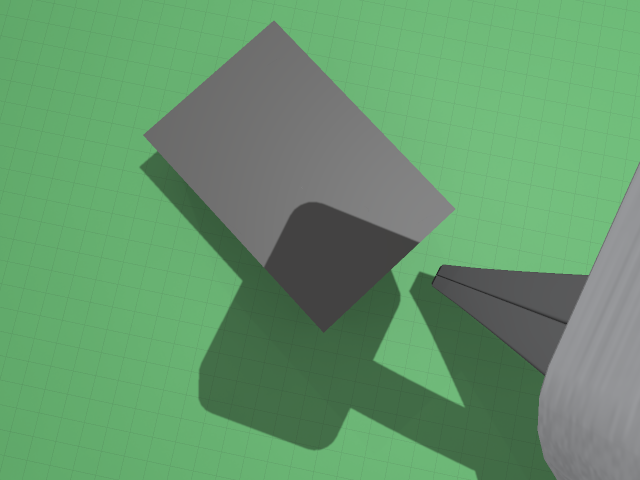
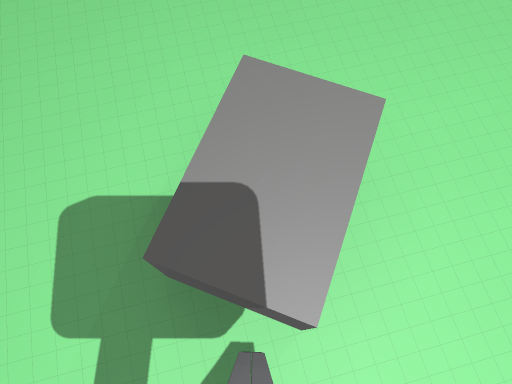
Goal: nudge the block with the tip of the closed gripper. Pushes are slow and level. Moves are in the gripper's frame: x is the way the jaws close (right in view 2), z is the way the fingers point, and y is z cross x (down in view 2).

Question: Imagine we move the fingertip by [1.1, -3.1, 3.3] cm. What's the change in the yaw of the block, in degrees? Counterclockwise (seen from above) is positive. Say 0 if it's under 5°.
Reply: 11
